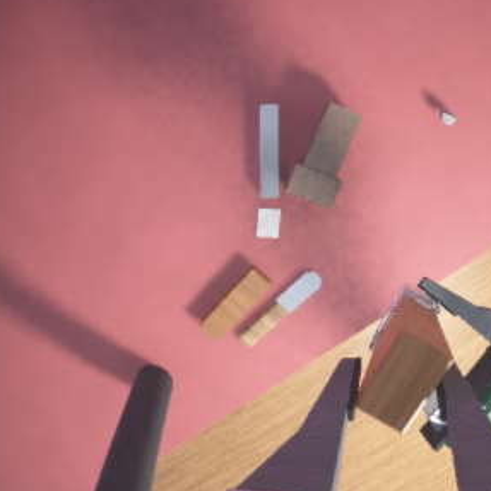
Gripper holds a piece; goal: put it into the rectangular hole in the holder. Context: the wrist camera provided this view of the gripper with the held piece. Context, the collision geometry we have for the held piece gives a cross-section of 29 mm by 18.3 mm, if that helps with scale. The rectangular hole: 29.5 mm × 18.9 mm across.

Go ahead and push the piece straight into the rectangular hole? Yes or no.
Yes. It's lined up and straight, so guide it straight in.

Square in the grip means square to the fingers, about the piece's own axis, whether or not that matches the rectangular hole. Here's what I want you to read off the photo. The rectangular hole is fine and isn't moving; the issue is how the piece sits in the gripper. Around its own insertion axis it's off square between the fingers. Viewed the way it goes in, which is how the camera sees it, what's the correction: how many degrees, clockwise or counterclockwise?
32 degrees counterclockwise
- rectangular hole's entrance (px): x=406, y=325
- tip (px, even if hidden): x=405, y=325
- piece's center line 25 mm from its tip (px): x=405, y=335
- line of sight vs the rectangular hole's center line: 11°

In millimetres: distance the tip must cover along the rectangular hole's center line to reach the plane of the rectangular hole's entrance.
Hard to tell when looking along the axis: probably 0 to 4 mm. A look from the side would settle it.
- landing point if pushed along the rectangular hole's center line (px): x=406, y=325
